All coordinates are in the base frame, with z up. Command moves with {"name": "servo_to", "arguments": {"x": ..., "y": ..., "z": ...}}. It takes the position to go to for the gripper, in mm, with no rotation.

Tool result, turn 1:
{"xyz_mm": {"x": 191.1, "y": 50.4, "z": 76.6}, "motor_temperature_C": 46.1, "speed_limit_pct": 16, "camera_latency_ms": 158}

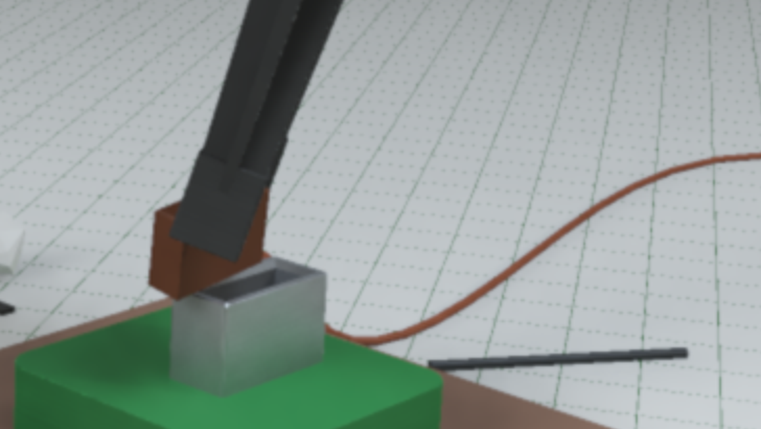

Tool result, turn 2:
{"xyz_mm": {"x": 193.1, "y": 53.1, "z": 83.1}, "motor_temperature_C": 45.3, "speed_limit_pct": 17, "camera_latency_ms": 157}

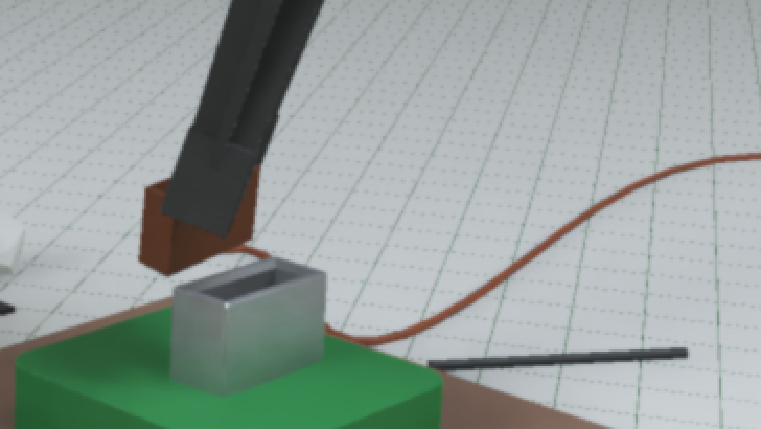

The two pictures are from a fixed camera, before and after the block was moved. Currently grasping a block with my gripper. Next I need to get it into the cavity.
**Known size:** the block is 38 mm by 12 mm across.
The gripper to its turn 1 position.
{"name": "servo_to", "arguments": {"x": 191.1, "y": 50.4, "z": 76.6}}
